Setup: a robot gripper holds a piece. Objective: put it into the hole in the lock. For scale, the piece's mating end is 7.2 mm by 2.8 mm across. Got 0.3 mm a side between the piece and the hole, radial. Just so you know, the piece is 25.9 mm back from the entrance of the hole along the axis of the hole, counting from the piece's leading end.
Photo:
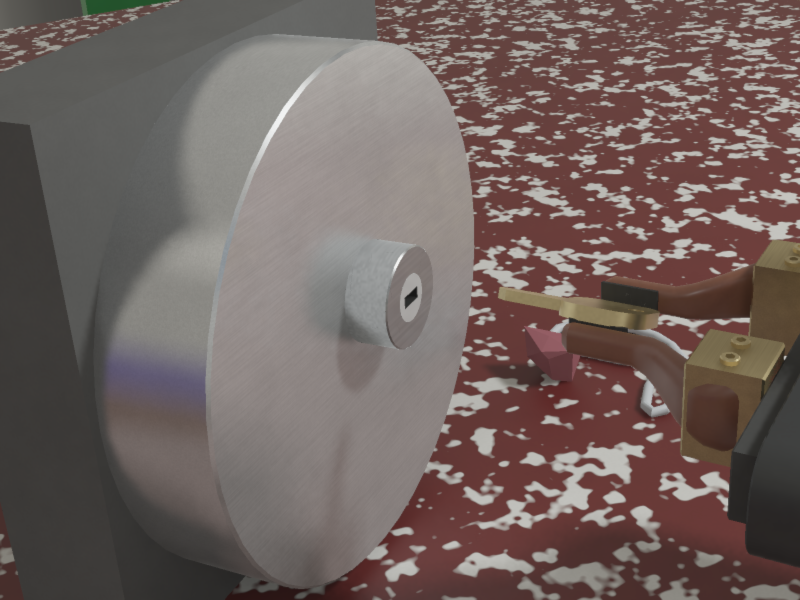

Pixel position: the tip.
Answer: (500, 292)

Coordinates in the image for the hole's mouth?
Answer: (410, 297)

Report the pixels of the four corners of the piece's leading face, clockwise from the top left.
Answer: (499, 287), (503, 287), (501, 297), (498, 297)

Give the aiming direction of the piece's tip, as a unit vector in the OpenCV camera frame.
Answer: [-0.87, -0.17, 0.46]

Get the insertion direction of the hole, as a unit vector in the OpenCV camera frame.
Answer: [-0.90, -0.15, 0.42]

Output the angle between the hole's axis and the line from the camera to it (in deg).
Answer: 65.3 deg

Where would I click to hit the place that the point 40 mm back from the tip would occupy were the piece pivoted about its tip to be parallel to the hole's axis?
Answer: (652, 316)

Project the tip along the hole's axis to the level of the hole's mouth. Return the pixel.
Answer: (409, 278)

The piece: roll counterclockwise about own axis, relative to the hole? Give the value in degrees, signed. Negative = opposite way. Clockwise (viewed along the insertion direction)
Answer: -22.3

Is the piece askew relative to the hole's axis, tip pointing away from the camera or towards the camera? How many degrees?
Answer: away, 2.5 deg

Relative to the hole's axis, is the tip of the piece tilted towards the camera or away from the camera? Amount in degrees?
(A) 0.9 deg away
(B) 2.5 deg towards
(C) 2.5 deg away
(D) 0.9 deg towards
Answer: C

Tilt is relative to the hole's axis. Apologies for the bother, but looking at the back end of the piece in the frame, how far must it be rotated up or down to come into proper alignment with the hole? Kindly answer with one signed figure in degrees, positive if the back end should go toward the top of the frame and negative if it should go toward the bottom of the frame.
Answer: +1.8°

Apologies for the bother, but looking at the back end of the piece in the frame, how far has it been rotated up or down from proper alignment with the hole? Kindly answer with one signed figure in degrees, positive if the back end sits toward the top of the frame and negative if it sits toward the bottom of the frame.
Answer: -1.8°

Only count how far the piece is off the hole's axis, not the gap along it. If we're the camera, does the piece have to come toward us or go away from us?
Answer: away from us

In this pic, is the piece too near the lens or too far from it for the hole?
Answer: Too near

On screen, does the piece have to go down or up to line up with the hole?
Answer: Down

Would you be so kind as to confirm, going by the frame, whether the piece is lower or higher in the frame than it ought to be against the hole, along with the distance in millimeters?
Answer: Higher, 5 mm

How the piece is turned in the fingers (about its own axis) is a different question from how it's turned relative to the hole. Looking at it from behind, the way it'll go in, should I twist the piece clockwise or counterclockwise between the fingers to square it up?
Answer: counterclockwise
